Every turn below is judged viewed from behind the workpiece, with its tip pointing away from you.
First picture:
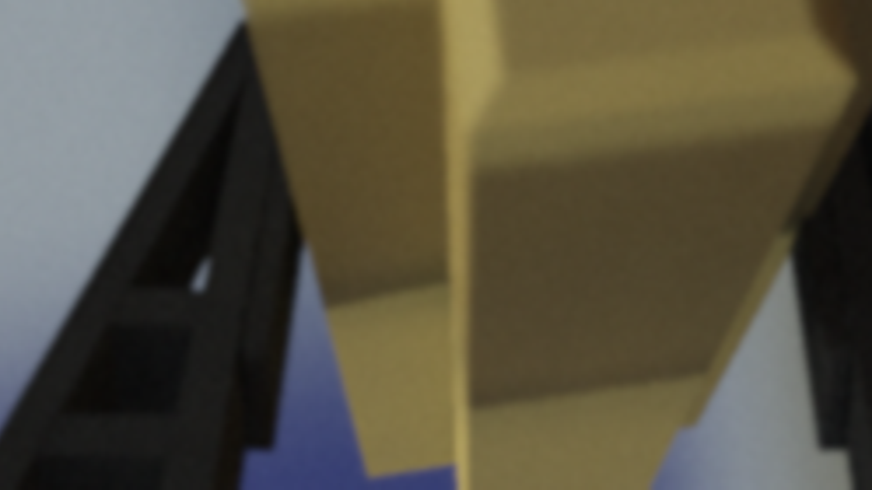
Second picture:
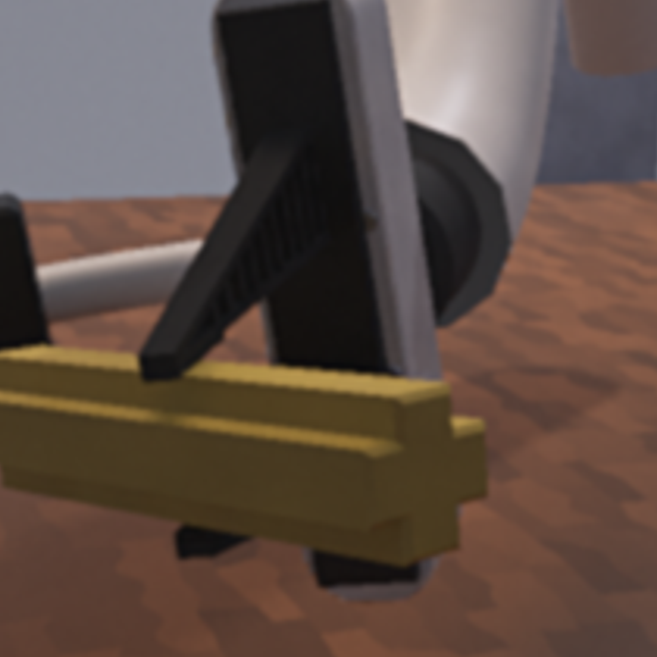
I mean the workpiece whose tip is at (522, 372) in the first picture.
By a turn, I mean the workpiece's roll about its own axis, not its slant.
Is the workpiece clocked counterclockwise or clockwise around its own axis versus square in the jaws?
counterclockwise

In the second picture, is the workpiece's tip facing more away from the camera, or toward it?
toward

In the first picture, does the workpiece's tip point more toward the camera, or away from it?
away
